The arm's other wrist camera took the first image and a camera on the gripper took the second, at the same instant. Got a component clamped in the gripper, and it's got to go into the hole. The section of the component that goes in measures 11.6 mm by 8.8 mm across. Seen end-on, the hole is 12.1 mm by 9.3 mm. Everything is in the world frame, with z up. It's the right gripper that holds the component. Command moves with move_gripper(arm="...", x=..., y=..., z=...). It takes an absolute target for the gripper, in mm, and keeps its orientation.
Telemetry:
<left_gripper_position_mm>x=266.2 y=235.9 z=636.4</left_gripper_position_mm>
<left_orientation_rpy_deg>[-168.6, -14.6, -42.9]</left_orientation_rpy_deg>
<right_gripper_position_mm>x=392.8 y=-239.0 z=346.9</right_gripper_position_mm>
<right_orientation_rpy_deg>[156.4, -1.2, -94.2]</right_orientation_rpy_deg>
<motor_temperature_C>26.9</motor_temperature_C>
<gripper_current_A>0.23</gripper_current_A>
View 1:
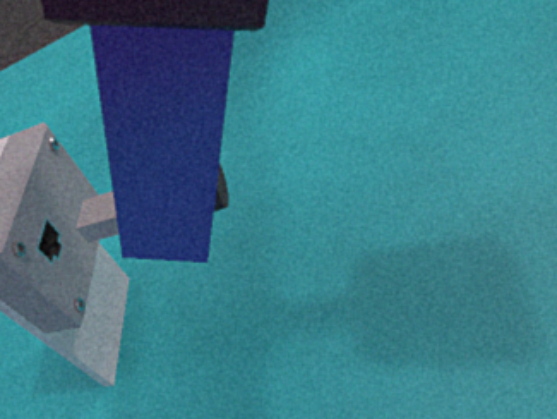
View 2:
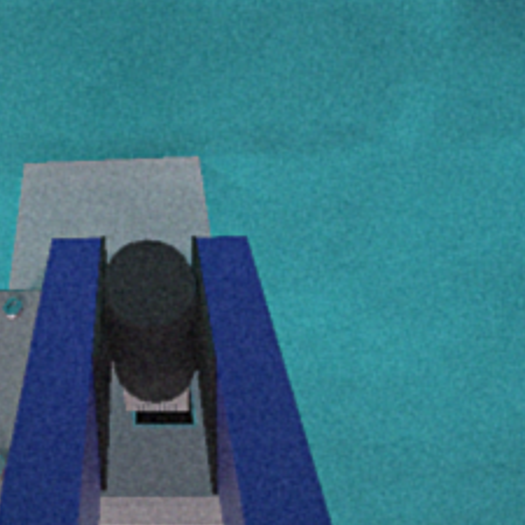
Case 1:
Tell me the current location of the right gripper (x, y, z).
x=392.8 y=-239.0 z=346.9

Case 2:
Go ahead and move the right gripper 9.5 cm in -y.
move_gripper(arm="right", x=392.8, y=-334.0, z=346.9)

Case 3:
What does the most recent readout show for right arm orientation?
[156.4, -1.2, -94.2]
